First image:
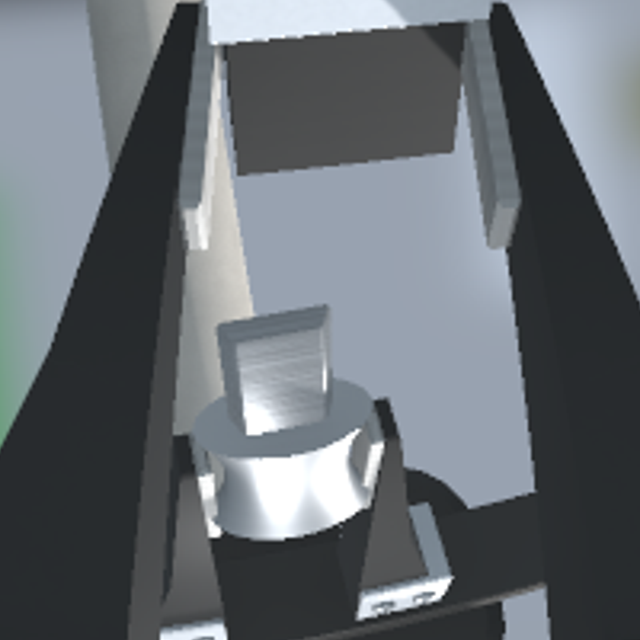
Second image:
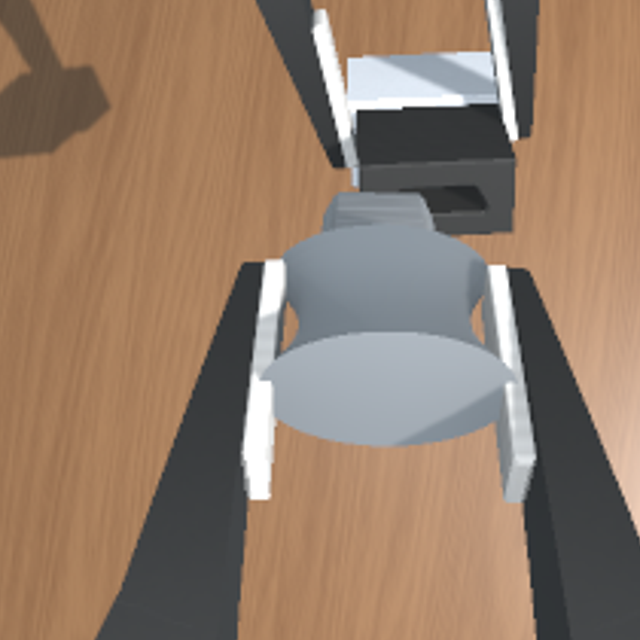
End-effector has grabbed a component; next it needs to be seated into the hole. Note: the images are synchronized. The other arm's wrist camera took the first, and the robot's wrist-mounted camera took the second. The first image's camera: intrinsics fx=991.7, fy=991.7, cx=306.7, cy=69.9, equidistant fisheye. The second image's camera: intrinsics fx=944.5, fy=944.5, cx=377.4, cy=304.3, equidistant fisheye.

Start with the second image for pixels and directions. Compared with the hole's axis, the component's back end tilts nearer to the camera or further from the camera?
nearer

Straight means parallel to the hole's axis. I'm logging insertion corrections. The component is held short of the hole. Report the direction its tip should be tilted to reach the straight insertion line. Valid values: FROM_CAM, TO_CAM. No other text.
TO_CAM

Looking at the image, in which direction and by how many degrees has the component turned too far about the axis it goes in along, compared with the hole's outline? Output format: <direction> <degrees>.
clockwise 5

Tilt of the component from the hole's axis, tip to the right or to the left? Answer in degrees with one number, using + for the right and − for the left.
-1

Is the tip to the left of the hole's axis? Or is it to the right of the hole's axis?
left

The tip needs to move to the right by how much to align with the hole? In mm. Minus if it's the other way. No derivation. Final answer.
8.1

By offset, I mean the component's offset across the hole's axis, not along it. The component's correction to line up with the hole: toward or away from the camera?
Away

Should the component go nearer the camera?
No
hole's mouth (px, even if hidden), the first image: (337, 125)
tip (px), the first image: (275, 324)
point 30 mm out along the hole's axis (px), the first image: (334, 293)
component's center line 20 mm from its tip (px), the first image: (283, 426)
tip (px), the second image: (378, 205)
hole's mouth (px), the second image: (438, 201)
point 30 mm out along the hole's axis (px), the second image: (457, 330)
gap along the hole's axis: 19.2 mm
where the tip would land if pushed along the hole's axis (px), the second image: (374, 134)
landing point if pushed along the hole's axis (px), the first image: (269, 213)
